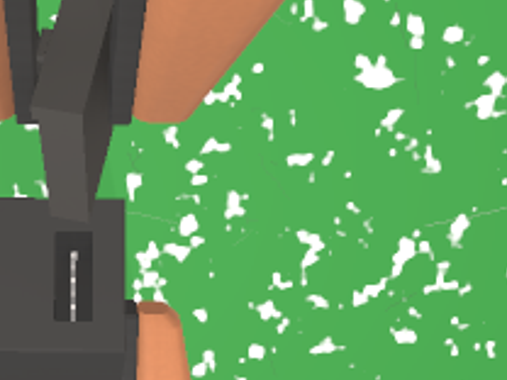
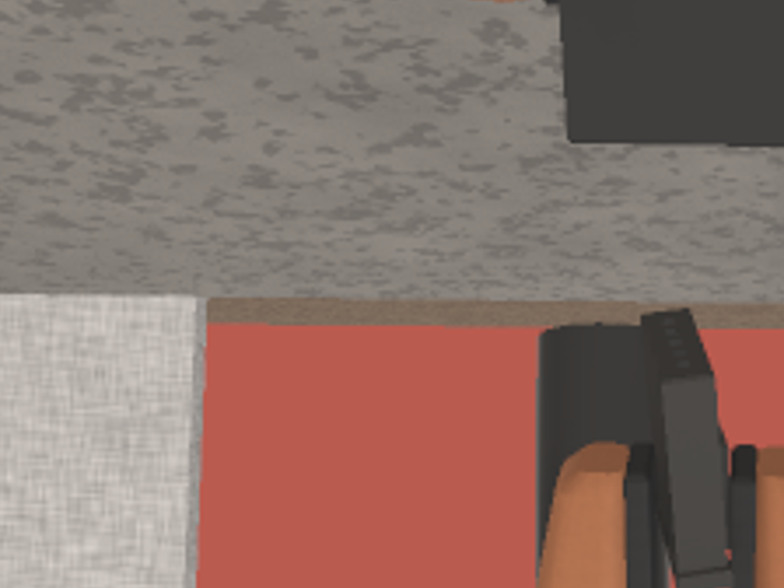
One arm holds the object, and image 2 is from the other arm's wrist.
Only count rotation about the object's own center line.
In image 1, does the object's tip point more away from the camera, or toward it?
Away
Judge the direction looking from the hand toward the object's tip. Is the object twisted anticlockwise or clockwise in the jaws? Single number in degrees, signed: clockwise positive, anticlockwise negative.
13
